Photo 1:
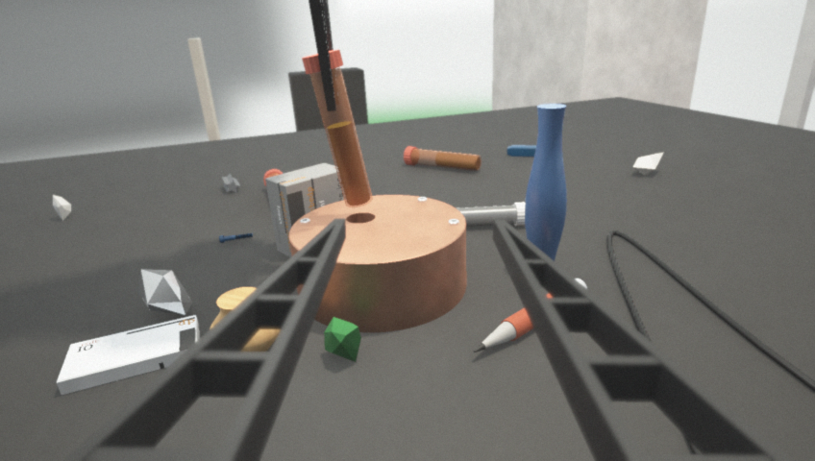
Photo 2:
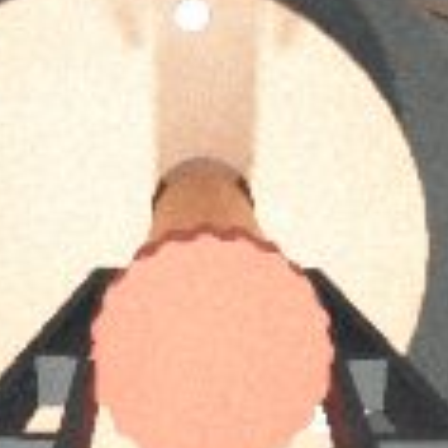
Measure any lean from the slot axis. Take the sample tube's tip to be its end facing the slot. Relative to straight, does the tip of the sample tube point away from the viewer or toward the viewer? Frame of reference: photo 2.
away
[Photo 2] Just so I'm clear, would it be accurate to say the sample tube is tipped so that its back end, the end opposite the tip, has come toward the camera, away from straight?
Yes
